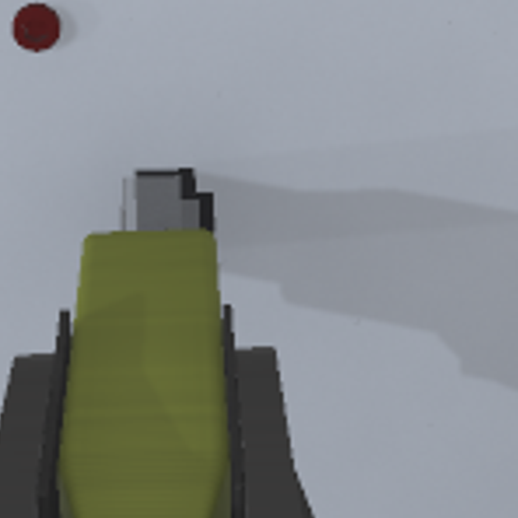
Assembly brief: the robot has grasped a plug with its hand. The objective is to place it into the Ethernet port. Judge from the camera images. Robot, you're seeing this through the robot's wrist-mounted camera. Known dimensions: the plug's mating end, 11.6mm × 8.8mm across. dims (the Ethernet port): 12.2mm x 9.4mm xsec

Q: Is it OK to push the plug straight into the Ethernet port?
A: No. Shift the plug 2 mm to the right. Then push it straight in.
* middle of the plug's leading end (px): (153, 218)
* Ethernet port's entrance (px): (166, 213)
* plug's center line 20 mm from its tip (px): (151, 315)
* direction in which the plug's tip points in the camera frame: [-0.02, -0.37, 0.93]
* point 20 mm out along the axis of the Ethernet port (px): (165, 309)
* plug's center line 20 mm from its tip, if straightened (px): (151, 315)
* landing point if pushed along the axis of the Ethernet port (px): (153, 211)
